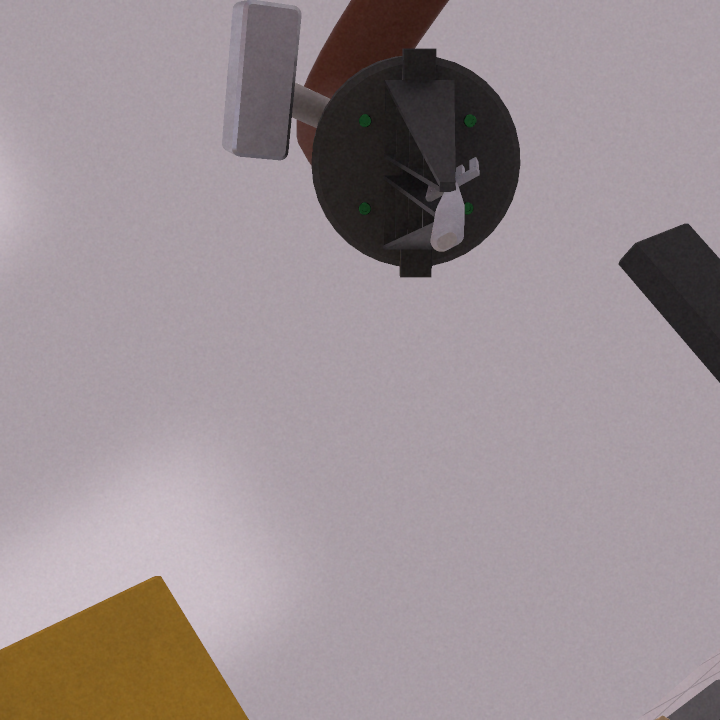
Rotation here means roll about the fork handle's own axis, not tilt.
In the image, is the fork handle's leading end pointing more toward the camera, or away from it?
toward

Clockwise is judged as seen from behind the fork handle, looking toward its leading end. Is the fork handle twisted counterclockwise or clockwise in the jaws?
clockwise

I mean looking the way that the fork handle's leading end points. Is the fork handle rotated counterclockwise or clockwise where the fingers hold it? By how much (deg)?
clockwise, 30°
